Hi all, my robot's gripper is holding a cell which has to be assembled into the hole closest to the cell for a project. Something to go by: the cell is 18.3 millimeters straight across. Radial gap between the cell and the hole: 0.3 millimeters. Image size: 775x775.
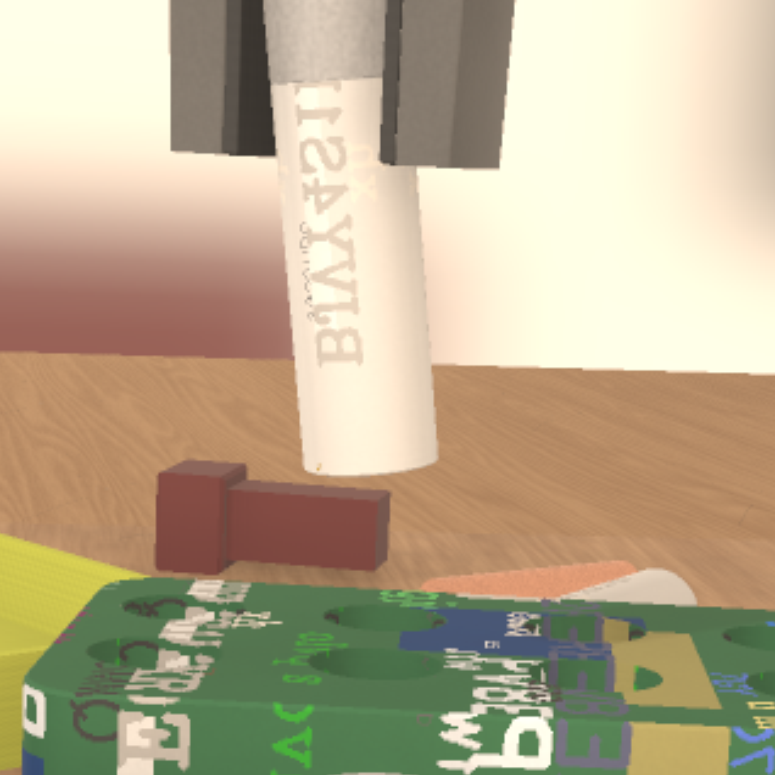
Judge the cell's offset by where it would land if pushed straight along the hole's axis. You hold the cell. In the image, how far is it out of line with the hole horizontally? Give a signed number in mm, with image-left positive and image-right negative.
+1.8 mm
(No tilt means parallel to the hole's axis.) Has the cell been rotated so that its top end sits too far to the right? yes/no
no
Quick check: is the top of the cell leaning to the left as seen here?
Yes.
